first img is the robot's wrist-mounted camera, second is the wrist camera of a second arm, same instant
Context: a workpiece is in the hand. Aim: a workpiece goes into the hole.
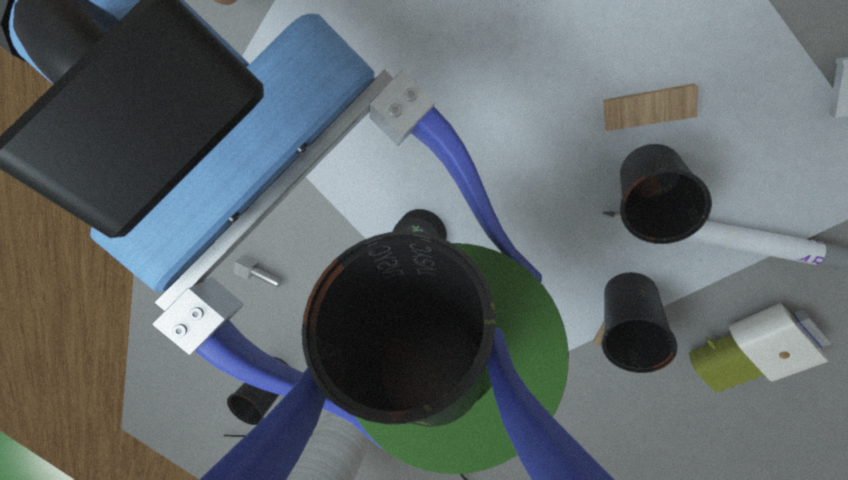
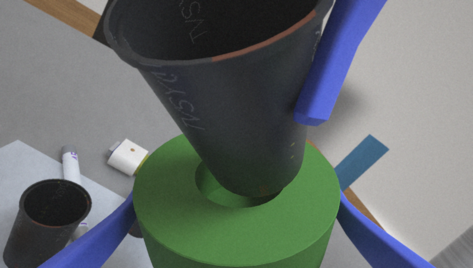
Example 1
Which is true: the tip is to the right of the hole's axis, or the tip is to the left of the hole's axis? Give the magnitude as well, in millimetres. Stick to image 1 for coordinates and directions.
Left, 7.2 mm

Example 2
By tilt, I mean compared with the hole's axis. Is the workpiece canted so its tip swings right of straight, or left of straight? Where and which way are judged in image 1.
Right

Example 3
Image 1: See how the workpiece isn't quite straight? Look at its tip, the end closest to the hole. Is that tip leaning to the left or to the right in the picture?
Right

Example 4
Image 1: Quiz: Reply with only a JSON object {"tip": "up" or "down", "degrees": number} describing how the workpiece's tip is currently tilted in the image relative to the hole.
{"tip": "down", "degrees": 24.3}

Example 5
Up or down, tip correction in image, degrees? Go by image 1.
Up 24.3°
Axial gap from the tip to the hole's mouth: 14.8 mm
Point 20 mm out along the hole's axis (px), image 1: (453,370)
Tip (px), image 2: (254,151)
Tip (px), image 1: (431,369)
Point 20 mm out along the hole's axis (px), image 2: (240,133)
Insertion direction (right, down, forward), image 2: [0.00, 0.86, 0.52]
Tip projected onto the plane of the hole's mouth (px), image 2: (253,180)
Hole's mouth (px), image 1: (448,357)
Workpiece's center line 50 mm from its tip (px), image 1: (405,330)

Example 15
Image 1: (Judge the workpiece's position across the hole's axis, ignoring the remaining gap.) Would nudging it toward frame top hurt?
No

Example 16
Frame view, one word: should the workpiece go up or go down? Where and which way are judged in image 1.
up
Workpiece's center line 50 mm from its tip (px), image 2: (226,38)
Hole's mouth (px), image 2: (240,172)
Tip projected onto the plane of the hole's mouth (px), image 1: (429,359)

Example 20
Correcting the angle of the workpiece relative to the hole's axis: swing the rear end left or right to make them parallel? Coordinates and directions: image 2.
Right

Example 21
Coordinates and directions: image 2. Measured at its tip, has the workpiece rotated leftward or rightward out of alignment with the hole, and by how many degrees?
Rightward, 9.3°

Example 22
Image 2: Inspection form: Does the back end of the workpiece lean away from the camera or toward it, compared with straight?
The back end leans 24.6° toward the camera.
